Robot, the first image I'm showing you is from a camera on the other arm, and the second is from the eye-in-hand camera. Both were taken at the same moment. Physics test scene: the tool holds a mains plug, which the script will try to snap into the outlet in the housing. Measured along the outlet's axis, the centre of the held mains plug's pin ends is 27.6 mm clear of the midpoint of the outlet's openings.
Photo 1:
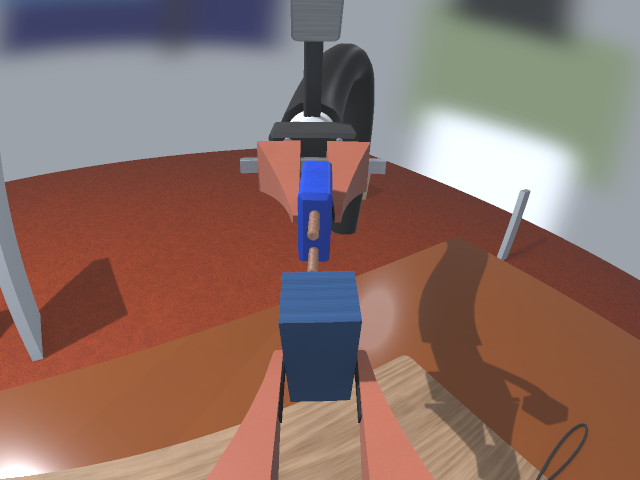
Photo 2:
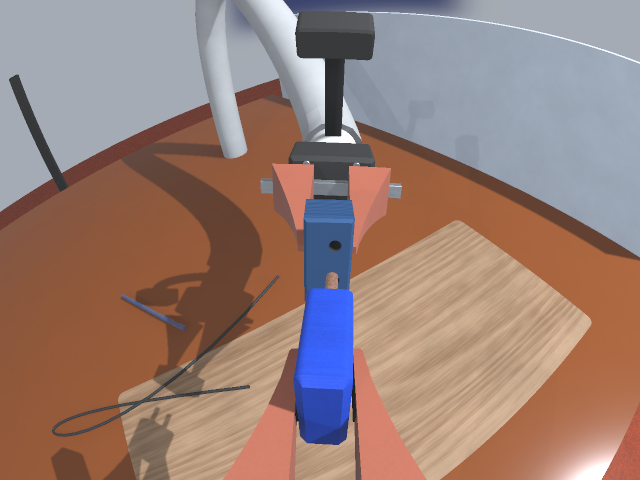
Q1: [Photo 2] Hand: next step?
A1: Tilt the mains plug's tail end 3° right, pivoting on its tip. Shift the mains plug 1 mm right and 4 mm away from the camera. Then push it straight in.
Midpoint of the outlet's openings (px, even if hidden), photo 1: [309, 316]
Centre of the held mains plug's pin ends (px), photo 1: [312, 255]
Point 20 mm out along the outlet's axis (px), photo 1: [309, 277]
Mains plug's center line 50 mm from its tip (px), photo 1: [316, 194]
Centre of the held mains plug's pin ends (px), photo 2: [331, 295]
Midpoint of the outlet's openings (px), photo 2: [334, 263]
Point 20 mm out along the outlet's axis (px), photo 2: [335, 292]
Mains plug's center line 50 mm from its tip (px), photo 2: [323, 411]
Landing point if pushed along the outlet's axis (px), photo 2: [331, 255]
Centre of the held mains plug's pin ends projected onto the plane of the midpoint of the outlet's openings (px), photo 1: [314, 308]
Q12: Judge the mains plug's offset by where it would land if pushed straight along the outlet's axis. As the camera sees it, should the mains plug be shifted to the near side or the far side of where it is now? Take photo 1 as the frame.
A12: the far side
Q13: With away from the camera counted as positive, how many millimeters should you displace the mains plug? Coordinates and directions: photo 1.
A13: 4 mm
